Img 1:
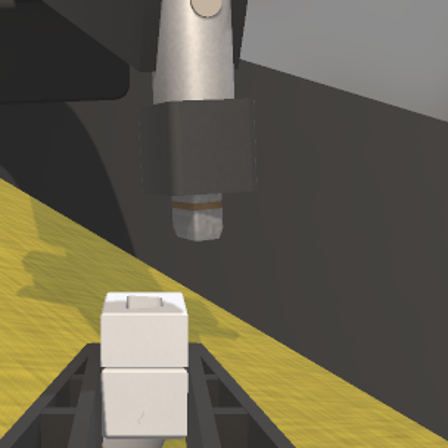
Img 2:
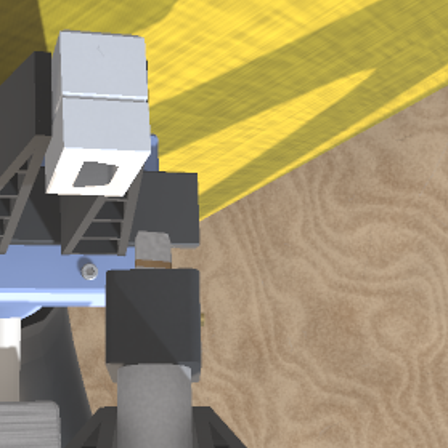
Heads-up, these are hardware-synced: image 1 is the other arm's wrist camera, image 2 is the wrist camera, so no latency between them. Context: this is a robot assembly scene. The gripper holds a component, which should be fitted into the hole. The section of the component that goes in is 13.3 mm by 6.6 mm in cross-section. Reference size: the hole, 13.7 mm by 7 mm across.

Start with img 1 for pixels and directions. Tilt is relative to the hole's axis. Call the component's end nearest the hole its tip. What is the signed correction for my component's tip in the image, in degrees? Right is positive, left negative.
-3°
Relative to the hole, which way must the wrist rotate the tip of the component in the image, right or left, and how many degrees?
Left, 3 degrees
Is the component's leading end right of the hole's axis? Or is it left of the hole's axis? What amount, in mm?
10.6 mm right
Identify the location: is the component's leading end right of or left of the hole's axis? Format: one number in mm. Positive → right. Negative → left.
10.6
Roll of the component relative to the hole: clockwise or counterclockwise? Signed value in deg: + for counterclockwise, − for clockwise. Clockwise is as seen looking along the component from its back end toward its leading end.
16
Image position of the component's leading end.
[199, 237]
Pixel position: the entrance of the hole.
[144, 301]
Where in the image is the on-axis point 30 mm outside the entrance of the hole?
[144, 146]
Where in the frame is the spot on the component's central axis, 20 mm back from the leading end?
[194, 132]
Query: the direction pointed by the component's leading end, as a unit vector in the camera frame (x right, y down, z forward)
[0.05, 0.99, 0.11]
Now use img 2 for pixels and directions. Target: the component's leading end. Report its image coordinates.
[153, 240]
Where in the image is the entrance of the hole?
[96, 175]
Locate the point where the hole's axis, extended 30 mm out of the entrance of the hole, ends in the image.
[102, 330]
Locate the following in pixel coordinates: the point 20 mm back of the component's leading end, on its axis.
[154, 343]
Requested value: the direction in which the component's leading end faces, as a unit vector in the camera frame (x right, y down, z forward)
[0.00, -0.97, 0.24]
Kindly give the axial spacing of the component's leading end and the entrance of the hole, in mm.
12.6
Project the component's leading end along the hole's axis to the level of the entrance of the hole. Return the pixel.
[149, 177]
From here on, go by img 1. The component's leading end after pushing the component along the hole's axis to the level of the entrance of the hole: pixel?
[199, 302]
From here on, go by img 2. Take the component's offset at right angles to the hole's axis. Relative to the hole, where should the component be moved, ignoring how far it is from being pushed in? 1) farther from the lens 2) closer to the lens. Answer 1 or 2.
2
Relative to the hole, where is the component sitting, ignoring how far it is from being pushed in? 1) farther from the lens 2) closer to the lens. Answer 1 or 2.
1
